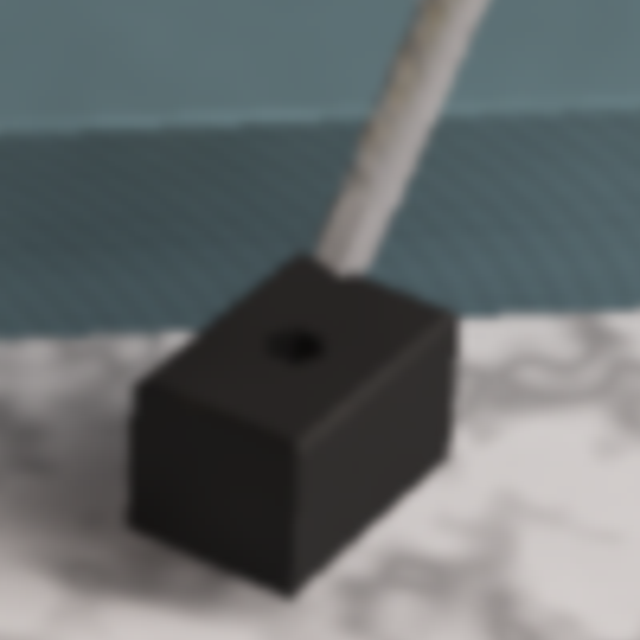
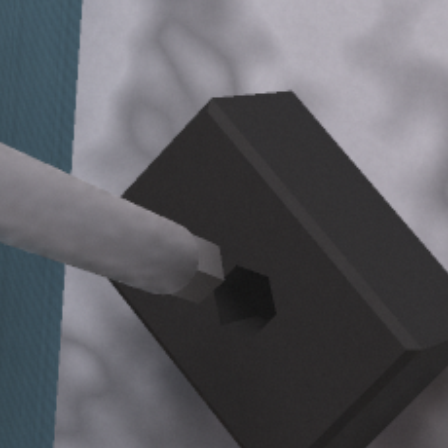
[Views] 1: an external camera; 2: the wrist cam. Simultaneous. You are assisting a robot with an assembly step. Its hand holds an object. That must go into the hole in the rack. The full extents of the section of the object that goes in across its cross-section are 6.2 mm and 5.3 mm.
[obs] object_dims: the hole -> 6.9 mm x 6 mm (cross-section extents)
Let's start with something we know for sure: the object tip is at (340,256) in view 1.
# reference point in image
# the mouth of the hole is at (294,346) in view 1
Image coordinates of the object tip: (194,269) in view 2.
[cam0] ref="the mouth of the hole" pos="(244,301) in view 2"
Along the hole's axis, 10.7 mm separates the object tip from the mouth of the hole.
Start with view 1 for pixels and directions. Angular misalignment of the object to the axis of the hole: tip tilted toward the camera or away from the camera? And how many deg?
Away, 9 degrees
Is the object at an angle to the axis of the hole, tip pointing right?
No
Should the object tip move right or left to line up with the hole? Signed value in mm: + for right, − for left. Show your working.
Tip at (340,256), hole at (294,346)
Gap along the axis ≈ 10.7 mm
Pushed straight in, it lands at (335,344)
Its miss has a component of 40.1 px right
Scale that way ≈ 9.74 px/mm
Offset = 40.1 / 9.74 = 4.1 mm
Final answer: -4.1
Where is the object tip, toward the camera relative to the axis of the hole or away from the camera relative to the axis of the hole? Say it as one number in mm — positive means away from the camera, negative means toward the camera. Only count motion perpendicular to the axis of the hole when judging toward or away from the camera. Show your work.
View 1: tip at (340,256), hole at (294,346)
View 2: tip at (194,269), hole at (244,301)
Let g be the gap along the axis, d the offset away from view 1's camera, and s the offset to the right in view 1
s ≈ 4.1 mm
In view 1 it looks 9.2 mm out along the axis: 0.83 g + 0.56 d = 9.2
In view 2 it looks -3.9 mm across the axis (down is positive): -0.52 d - 0.85 s = -3.9
Solving: g = 10.5 mm, d = 0.8 mm
Final answer: 0.8
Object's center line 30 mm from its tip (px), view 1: (434,40)
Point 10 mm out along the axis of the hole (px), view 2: (194,315)
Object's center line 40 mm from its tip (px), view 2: (52,213)
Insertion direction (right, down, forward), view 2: [0.41, 0.07, 0.91]
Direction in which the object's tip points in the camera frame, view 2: [0.20, 0.29, 0.94]
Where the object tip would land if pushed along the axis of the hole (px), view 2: (248,256)
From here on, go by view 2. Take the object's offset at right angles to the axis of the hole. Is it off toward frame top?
Yes
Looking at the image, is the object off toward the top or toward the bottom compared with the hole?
It's off toward the top of the image.
